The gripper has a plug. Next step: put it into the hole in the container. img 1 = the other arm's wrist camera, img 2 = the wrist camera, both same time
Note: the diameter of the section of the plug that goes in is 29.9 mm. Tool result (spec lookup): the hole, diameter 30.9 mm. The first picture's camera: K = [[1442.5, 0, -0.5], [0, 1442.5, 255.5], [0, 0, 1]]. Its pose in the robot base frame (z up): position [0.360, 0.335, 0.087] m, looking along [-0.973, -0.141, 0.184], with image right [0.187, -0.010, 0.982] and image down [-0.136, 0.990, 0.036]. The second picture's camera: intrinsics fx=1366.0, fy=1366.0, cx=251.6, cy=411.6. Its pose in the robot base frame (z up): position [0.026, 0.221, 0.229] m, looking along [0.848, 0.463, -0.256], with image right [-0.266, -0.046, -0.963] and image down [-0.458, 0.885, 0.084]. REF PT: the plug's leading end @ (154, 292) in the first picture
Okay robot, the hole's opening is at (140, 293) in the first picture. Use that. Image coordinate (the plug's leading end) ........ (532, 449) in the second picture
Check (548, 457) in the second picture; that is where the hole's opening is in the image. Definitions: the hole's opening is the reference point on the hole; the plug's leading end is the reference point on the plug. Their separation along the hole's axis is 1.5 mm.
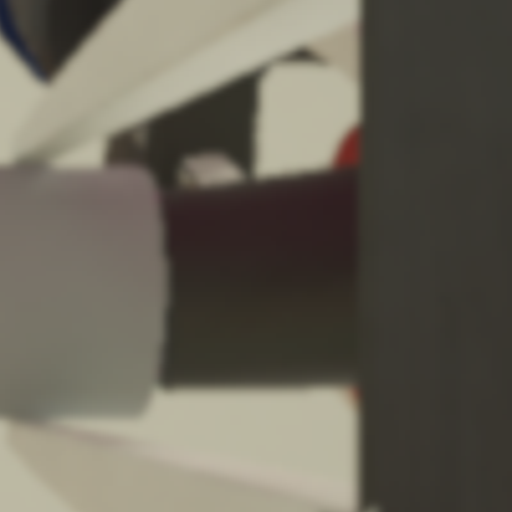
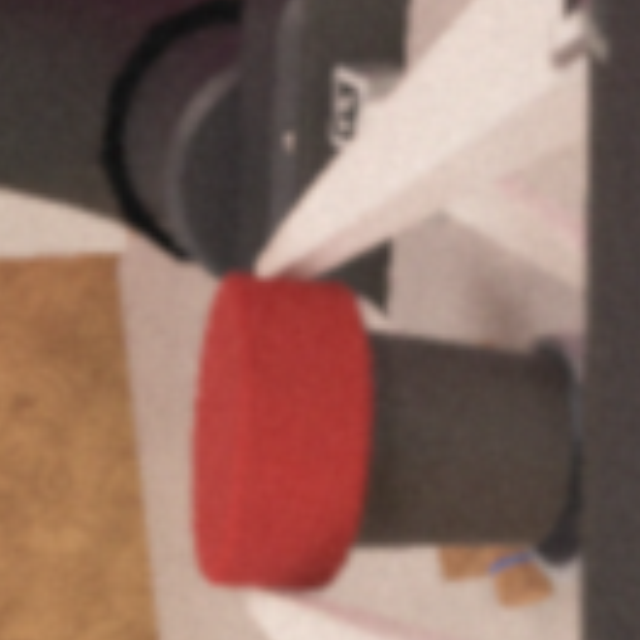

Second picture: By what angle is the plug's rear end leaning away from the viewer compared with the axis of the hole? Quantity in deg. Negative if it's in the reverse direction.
-1
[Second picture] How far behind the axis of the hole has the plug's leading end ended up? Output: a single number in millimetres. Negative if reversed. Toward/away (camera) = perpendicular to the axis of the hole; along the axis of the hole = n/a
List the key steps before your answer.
The second picture: tip at (532, 449), hole at (548, 457)
The first picture: tip at (154, 292), hole at (140, 293)
Let g be the gap along the axis, d the offset away from the second picture's camera, and s the offset downward in the second picture
s ≈ -1.1 mm
In the second picture it looks 2.2 mm out along the axis: 0.93 g + 0.38 d = 2.2
In the first picture it looks -0.3 mm across the axis (down is positive): 0.4 d + 0.92 s = -0.3
Solving: g = 1.6 mm, d = 1.8 mm
Final answer: 1.8
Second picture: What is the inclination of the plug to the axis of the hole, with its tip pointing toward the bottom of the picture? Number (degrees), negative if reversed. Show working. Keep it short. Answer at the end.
Tip at (532, 449)
30 mm back along its center line: (323, 436)
If it were straight, that would be at (322, 459)
The difference has a component of 23.5 px toward the top of the picture
At about 7.37 px/mm, that's 23.5 / 7.37 = 3.2 mm
Its rear end leans asin(3.2 / 30) = 6° that way, so its tip points toward the bottom of the picture
Final answer: 6
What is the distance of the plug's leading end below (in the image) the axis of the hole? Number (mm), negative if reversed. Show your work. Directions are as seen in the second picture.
Tip at (532, 449), hole at (548, 457)
Gap along the axis ≈ 1.5 mm
Pushed straight in, it lands at (543, 449)
Its miss has a component of 8.3 px toward the top of the picture
Scale that way ≈ 7.2 px/mm
Offset = 8.3 / 7.2 = 1.2 mm
Final answer: -1.2
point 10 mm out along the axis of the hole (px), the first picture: (212, 295)
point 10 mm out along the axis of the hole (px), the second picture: (479, 460)
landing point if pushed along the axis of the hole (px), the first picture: (143, 292)
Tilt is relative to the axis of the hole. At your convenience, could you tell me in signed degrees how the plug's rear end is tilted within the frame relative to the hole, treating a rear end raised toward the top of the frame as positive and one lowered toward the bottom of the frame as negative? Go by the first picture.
+6°
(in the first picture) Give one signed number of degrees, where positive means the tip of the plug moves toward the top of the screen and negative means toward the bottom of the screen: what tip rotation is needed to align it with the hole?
6
